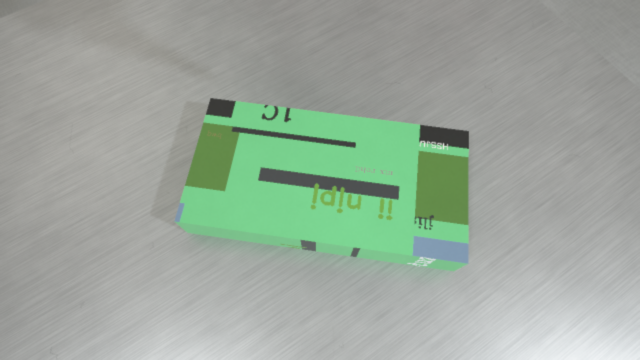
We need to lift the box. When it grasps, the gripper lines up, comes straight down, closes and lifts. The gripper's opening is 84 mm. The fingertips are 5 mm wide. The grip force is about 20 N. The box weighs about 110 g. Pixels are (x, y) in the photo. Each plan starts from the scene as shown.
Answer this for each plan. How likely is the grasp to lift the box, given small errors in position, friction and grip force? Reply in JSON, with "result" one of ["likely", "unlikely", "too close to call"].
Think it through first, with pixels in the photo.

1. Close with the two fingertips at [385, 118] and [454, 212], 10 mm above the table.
Way in: a finger hits the box at [465, 202].
Answer: {"result": "unlikely"}

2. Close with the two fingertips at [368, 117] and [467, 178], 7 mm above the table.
Way in: clear.
The fingers overlap it by 21 mm from their tips.
They meet a corner or a slope.
That's too steep for friction to hold.
Answer: {"result": "unlikely"}
